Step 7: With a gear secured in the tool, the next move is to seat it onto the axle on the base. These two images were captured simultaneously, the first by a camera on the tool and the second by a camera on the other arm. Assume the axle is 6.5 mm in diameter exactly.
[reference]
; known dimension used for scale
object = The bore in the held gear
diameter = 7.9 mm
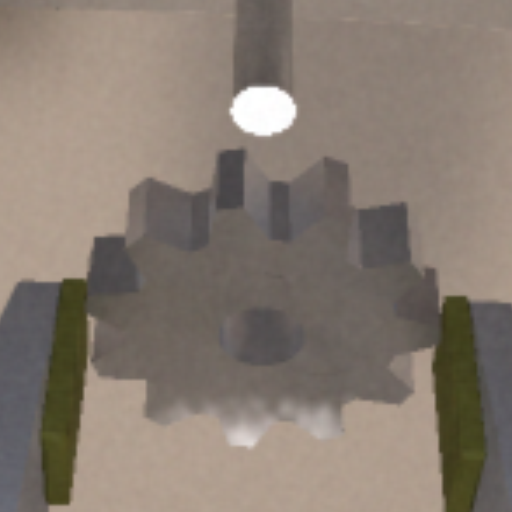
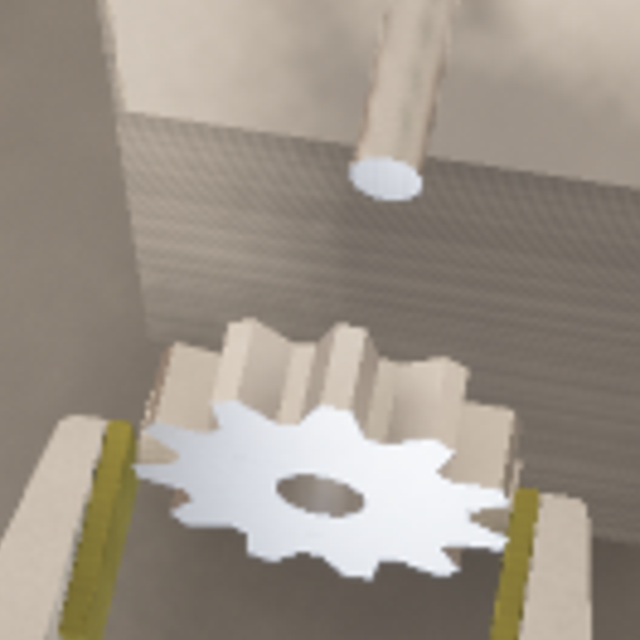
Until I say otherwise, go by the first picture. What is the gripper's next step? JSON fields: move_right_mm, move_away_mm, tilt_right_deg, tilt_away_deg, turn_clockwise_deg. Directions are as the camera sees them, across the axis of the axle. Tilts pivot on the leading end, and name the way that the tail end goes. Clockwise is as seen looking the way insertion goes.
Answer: {"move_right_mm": 0.0, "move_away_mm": 0.3, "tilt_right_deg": 0, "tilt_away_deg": 0, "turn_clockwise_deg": 0}
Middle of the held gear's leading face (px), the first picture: [262, 278]
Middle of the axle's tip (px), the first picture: [263, 110]
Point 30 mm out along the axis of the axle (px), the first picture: [261, 323]
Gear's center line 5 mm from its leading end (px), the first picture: [261, 317]
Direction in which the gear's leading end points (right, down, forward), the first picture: [0.08, -0.76, 0.64]
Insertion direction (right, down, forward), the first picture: [0.08, -0.76, 0.64]
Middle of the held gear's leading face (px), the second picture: [336, 418]
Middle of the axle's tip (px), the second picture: [386, 179]
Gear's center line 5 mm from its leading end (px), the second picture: [326, 470]
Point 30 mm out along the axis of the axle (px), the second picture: [325, 474]
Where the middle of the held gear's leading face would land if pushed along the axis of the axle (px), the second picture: [385, 180]
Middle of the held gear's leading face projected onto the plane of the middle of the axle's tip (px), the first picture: [263, 108]

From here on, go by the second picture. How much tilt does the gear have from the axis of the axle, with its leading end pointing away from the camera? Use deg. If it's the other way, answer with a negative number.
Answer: 0
